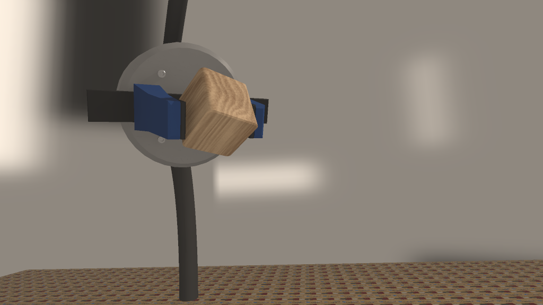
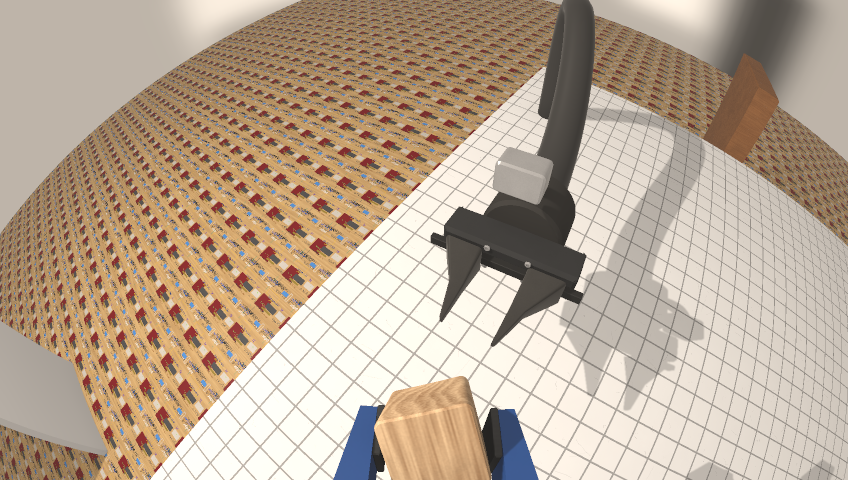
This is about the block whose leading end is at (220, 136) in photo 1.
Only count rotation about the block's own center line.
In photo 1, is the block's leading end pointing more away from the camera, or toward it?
Toward

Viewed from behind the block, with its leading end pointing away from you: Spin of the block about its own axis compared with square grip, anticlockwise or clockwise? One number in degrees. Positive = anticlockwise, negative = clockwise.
17

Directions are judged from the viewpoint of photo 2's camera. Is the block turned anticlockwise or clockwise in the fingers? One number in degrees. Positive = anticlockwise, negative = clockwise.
17

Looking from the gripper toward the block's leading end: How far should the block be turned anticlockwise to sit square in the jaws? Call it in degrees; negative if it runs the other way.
-17
